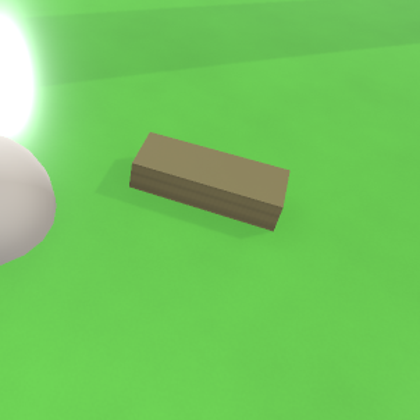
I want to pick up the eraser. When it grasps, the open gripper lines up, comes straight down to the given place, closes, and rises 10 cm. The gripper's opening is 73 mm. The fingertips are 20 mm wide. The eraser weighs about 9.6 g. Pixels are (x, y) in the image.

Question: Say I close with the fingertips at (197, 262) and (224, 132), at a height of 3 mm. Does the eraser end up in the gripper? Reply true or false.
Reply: true
